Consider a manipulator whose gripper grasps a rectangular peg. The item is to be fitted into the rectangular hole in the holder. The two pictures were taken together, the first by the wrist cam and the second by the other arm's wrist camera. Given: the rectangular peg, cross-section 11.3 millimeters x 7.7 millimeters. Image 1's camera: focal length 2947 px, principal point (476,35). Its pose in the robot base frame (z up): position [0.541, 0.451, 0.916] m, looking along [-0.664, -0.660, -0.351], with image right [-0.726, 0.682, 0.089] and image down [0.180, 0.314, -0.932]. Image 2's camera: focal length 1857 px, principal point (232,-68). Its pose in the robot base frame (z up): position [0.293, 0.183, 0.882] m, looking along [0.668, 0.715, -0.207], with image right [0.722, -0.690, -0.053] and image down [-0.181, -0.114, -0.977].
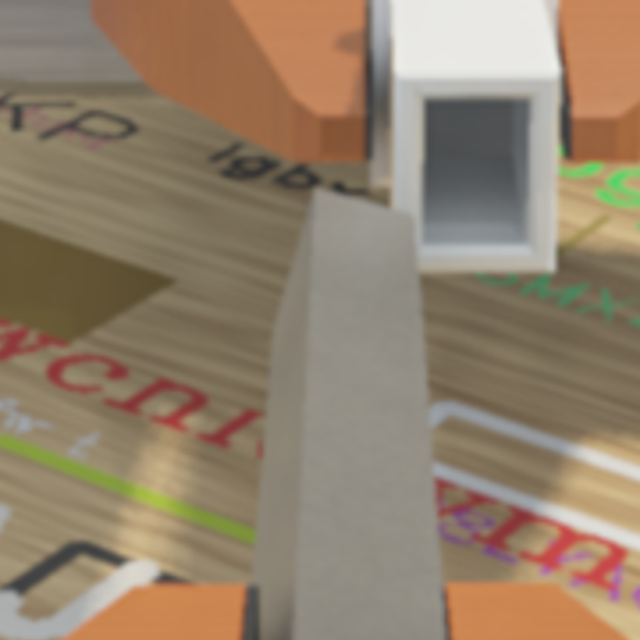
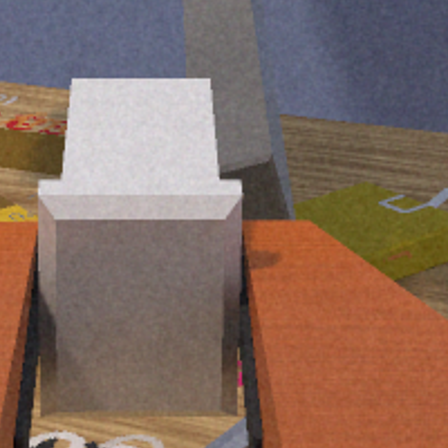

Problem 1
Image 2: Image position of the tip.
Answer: (246,217)
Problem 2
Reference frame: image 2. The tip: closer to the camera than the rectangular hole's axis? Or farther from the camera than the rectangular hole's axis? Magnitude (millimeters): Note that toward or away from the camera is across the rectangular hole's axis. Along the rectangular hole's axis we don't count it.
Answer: 8 mm farther
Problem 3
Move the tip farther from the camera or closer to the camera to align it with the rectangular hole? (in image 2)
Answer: closer
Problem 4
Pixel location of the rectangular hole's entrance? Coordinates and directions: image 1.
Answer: (476,174)
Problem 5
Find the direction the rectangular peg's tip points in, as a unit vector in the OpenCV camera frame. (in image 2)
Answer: [0.04, 0.35, -0.94]
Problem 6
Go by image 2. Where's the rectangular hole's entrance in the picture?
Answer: (140,158)
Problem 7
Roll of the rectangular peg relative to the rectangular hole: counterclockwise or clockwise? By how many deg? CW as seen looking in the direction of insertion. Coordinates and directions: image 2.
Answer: 15.9° clockwise
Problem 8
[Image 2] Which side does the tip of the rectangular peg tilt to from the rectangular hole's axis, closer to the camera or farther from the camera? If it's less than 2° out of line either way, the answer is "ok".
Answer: farther
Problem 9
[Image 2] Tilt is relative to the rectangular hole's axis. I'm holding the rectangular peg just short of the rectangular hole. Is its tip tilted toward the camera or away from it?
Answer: Away from the camera.
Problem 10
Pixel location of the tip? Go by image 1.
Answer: (343,270)
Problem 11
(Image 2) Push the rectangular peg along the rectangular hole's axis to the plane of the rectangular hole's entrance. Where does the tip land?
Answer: (248,227)
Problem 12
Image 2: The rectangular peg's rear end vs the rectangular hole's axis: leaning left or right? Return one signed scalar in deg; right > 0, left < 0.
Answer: 0.3
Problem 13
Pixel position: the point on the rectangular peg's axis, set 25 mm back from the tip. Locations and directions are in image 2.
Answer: (235,101)
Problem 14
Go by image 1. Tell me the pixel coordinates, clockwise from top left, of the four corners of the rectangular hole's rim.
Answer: (423,99), (531,100), (528,248), (421,247)
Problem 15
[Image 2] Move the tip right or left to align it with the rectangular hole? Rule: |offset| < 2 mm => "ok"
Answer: left
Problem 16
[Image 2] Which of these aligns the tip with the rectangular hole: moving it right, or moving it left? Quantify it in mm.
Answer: 9 mm left
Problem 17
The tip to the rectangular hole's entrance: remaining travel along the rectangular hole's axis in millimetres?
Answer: 2 mm
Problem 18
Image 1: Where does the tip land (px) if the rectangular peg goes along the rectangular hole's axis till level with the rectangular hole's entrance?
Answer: (344,260)
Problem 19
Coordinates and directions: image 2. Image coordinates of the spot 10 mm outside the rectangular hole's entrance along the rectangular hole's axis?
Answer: (140,115)
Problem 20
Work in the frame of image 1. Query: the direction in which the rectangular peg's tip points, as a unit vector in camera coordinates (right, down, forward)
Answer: [-0.04, -0.21, 0.98]
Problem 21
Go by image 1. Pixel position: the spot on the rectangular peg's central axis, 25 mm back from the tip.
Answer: (342,377)
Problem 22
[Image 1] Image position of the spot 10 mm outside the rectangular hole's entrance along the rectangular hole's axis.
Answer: (481,217)
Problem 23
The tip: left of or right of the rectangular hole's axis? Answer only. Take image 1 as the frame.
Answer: left
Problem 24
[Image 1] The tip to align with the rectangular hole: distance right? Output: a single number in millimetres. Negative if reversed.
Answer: 10
